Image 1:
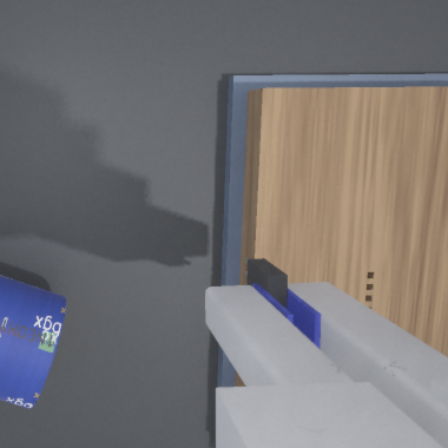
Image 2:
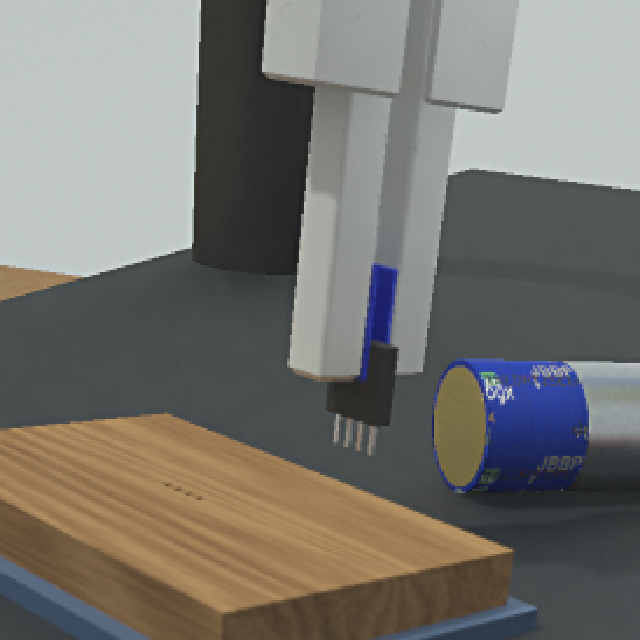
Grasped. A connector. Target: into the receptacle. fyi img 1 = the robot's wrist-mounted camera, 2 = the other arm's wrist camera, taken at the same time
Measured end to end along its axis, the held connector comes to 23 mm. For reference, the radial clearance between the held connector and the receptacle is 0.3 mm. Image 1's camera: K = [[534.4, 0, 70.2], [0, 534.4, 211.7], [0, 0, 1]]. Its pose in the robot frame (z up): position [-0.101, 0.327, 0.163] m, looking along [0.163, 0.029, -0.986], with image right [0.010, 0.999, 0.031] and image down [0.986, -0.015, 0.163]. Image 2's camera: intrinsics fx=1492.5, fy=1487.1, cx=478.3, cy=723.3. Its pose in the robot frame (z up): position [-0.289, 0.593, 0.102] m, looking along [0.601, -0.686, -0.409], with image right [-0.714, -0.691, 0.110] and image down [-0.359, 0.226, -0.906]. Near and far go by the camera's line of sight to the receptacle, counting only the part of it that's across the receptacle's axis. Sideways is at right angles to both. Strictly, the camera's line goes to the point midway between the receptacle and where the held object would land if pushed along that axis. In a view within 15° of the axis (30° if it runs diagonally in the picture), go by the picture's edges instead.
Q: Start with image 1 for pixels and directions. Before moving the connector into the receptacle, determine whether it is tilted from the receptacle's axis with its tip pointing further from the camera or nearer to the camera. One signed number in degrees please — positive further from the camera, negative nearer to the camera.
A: 2
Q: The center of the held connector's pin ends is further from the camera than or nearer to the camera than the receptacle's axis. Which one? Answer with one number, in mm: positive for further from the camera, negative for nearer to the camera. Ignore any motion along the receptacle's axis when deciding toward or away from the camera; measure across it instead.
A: -36.3
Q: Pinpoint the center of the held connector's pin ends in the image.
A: (247, 279)
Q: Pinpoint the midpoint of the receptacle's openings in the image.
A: (369, 292)
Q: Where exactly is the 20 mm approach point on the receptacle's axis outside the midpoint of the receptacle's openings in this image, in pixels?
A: (414, 317)
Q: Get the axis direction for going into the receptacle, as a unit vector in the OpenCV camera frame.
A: [-0.03, -0.16, 0.99]
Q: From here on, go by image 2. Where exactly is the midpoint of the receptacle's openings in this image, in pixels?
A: (183, 491)
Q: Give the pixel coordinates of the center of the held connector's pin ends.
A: (353, 448)
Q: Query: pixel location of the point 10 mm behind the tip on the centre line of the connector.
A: (359, 402)
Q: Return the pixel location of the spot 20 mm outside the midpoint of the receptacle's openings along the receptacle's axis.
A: (186, 391)
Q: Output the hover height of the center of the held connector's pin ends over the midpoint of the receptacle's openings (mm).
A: 6.5 mm
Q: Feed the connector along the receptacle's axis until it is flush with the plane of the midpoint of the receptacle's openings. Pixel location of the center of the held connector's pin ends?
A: (351, 478)
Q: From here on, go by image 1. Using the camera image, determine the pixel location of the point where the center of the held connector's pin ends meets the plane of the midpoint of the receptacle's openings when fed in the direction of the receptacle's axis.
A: (239, 272)
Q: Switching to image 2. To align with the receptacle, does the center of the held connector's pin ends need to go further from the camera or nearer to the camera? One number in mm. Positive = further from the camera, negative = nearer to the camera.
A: -19.3
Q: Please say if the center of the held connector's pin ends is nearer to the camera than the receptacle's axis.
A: No
